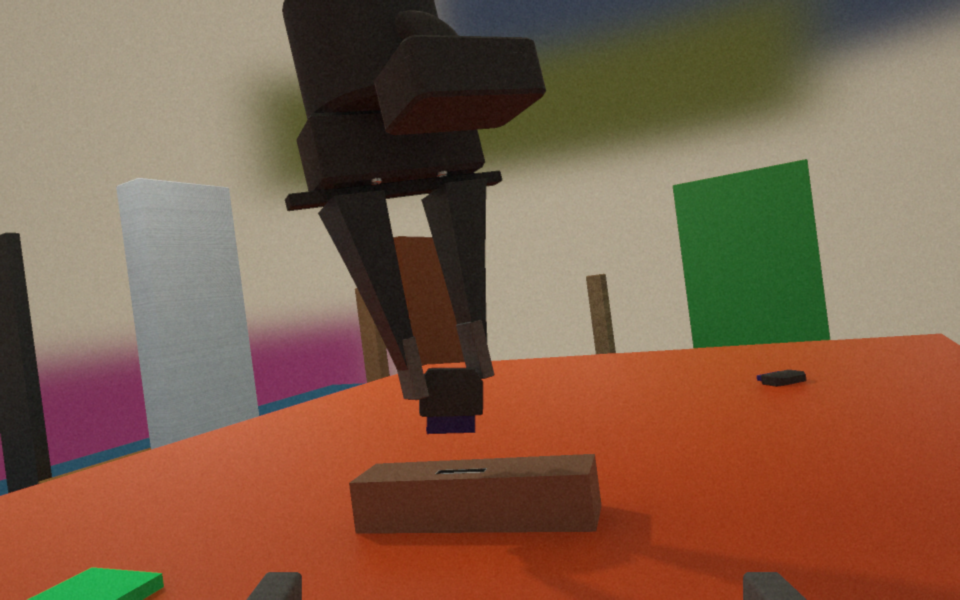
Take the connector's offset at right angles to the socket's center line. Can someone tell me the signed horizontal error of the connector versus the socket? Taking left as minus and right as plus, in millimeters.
-2.4 mm
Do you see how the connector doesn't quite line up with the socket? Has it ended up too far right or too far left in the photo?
It's ended up too far left.
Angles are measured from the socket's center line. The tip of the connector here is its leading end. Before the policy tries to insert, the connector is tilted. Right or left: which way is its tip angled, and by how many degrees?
Left, 8 degrees
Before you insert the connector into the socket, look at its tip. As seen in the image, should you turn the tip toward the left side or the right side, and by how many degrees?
The right side, 8 degrees
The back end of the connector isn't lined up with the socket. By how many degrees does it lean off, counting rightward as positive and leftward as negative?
+8°
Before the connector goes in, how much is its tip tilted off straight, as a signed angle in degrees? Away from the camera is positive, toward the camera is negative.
+2°
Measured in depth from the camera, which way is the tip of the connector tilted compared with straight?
Away from the camera
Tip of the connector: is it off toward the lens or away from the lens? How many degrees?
Away from the lens, 2°
